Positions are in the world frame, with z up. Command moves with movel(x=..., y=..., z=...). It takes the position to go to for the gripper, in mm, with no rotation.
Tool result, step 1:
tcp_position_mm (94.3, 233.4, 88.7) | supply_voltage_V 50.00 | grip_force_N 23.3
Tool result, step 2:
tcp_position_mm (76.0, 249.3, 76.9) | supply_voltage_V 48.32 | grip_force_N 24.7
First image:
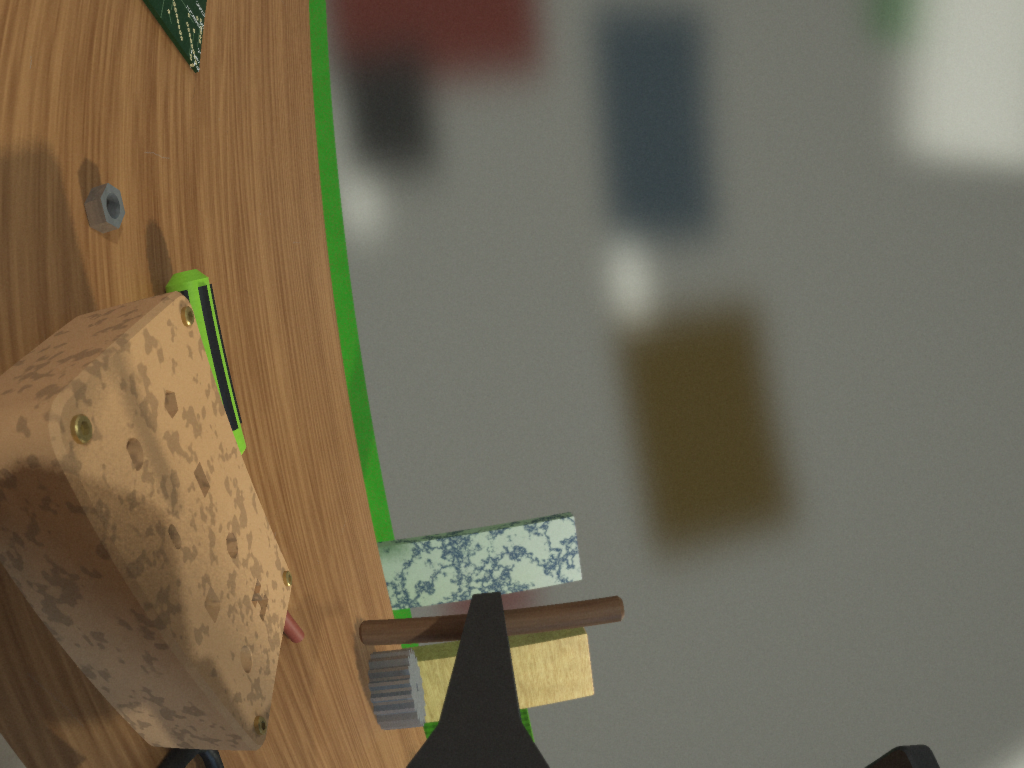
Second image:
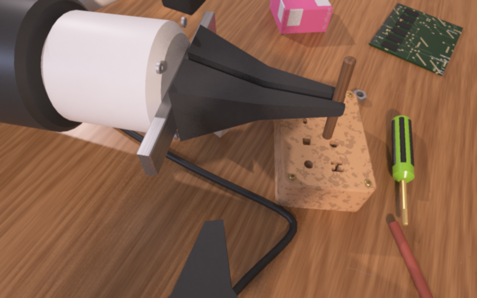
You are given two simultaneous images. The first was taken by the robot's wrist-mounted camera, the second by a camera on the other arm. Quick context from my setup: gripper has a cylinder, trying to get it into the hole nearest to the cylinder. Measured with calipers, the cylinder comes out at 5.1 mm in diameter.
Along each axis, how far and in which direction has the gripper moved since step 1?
(-18.3, 15.9, -11.8)

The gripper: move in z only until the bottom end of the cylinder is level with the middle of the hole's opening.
movel(x=76.0, y=249.3, z=51.9)
